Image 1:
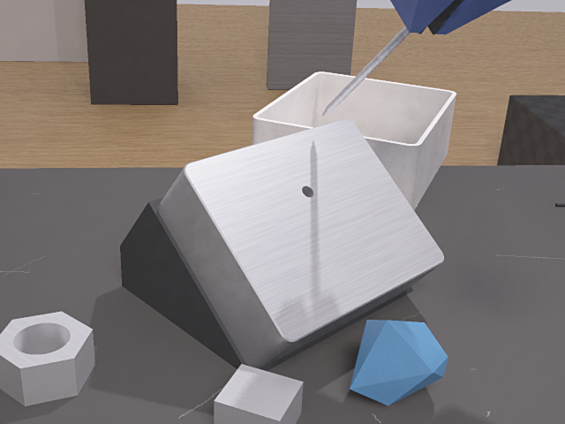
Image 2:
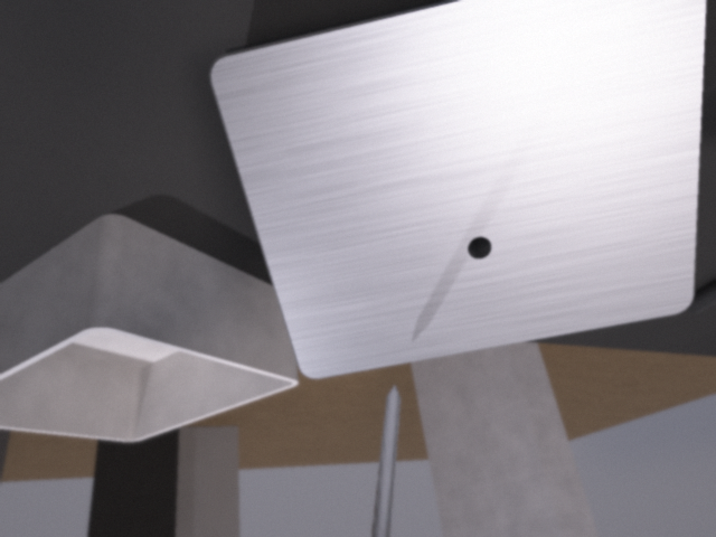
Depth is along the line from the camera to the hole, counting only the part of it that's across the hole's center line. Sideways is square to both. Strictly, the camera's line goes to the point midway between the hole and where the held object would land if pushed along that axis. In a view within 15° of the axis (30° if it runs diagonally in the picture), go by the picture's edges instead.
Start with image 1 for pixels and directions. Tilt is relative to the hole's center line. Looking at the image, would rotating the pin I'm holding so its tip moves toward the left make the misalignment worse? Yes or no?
Yes
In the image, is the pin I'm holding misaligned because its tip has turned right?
No
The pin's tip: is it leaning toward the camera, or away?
toward
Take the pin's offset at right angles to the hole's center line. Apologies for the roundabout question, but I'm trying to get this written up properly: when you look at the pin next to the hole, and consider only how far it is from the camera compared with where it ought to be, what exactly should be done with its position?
Move it closer to the camera
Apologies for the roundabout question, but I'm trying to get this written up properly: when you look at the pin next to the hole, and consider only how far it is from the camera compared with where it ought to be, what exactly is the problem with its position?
It's too far from the camera
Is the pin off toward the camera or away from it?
away
